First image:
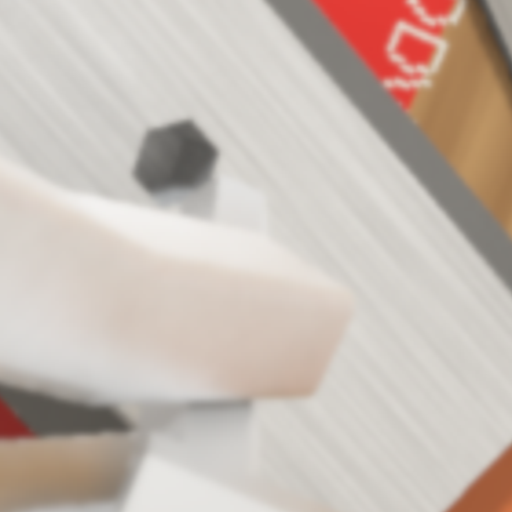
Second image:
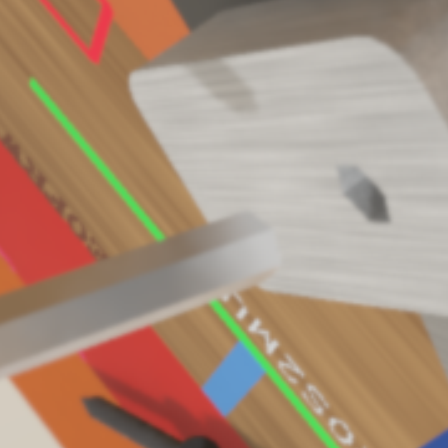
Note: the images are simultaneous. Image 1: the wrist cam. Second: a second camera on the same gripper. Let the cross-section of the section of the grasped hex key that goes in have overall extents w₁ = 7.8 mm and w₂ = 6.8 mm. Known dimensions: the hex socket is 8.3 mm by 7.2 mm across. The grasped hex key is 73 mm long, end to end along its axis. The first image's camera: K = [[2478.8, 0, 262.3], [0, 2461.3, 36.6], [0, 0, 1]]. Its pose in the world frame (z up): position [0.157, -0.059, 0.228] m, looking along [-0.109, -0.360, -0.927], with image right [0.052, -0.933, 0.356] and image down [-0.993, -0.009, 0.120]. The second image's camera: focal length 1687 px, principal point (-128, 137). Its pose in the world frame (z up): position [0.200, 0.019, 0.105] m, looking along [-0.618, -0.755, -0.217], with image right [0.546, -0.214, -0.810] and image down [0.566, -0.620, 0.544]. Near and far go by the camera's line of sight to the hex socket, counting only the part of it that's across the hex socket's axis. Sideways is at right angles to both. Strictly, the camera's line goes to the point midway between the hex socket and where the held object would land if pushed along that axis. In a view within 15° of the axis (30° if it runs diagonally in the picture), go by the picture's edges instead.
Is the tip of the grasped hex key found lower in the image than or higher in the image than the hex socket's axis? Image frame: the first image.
lower

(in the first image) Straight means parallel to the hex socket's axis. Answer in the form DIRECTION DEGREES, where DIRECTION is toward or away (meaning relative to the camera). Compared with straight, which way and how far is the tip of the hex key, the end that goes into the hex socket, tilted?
away 17.7

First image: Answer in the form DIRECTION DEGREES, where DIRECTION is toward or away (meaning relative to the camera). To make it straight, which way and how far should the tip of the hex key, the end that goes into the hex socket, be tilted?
toward 17.7

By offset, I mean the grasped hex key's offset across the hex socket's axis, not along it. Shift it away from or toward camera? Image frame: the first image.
Toward

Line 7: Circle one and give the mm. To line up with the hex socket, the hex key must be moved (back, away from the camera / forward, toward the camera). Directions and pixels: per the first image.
Forward, toward the camera, 1 mm

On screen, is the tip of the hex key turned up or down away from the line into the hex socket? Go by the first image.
up

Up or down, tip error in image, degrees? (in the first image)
Up 12.8°

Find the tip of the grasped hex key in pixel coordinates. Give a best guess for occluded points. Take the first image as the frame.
(225, 218)

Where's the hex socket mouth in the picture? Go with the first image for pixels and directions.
(176, 163)

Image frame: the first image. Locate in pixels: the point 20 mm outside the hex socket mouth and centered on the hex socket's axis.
(258, 205)

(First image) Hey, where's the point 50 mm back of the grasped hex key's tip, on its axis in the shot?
(202, 411)

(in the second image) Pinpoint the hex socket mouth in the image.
(363, 193)

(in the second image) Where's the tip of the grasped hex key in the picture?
(259, 244)

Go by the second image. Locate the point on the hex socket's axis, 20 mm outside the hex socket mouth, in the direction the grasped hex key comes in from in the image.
(216, 301)

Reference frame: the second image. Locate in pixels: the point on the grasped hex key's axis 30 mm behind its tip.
(21, 329)

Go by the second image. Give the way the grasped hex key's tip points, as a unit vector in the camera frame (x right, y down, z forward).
[0.86, -0.24, 0.44]

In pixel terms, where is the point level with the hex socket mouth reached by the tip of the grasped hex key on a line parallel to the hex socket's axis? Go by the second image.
(345, 181)

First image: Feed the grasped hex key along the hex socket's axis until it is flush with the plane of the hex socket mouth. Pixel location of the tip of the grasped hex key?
(177, 192)
